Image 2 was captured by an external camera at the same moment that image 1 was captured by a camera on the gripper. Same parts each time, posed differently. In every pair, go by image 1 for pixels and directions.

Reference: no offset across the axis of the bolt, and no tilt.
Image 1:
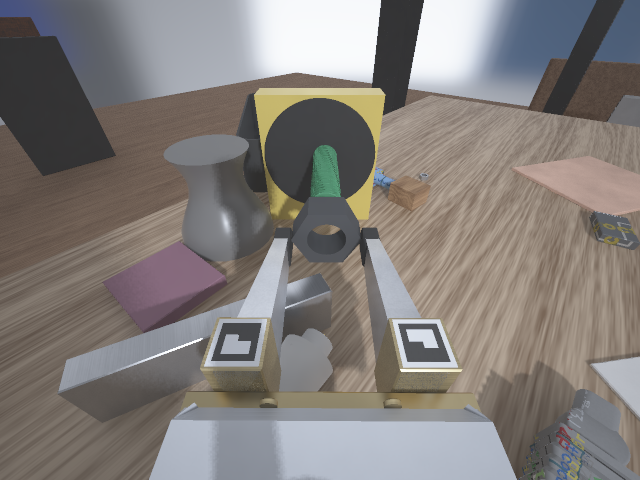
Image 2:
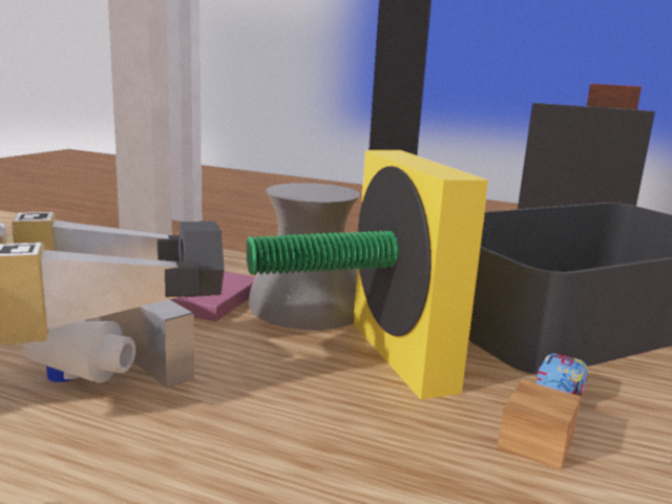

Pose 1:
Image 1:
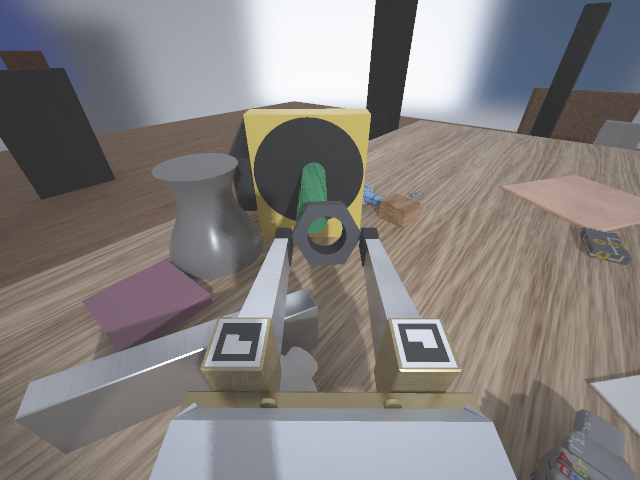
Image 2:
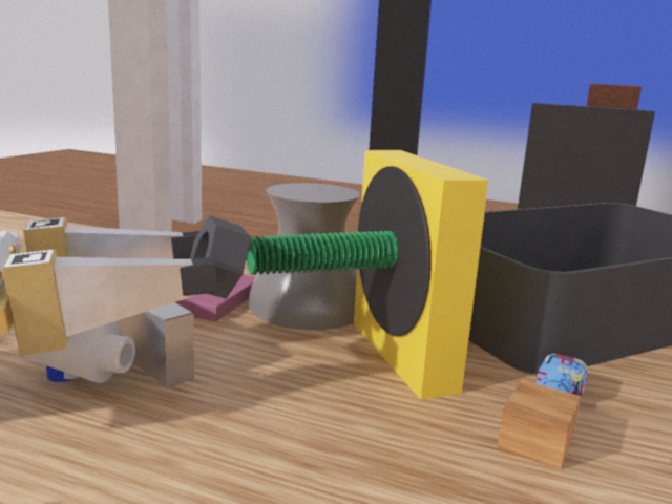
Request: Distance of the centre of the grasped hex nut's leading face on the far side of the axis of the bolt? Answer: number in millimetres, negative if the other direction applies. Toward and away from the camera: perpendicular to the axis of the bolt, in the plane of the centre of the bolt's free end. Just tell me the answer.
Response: +0.1
